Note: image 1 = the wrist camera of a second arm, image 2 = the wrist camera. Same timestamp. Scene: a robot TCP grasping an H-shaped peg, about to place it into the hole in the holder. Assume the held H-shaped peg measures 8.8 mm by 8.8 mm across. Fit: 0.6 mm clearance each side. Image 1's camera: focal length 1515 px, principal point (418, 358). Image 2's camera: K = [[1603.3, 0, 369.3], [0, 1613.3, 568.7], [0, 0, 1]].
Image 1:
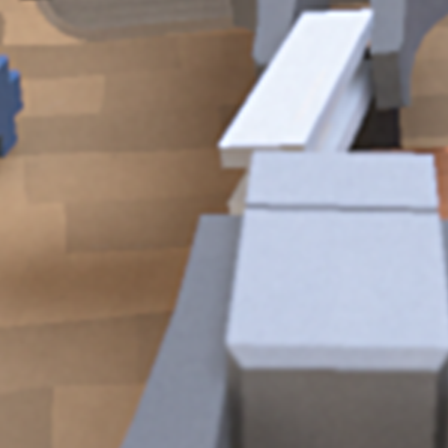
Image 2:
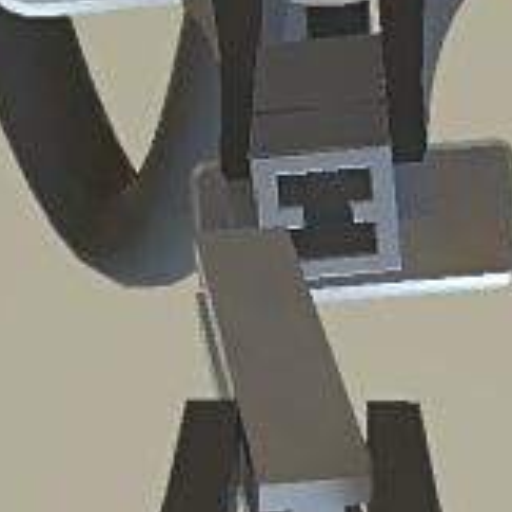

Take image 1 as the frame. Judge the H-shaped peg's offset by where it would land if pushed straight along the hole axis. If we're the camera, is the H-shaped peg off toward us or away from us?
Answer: away from us
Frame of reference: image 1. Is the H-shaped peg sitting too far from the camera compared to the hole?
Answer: Yes
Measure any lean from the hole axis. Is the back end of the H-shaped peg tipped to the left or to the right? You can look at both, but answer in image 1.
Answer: right
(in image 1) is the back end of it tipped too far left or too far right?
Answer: right
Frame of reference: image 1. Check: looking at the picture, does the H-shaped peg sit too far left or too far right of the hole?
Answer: Too far left
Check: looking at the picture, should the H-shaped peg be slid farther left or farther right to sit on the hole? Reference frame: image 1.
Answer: Farther right
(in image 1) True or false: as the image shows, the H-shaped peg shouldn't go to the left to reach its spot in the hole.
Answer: True
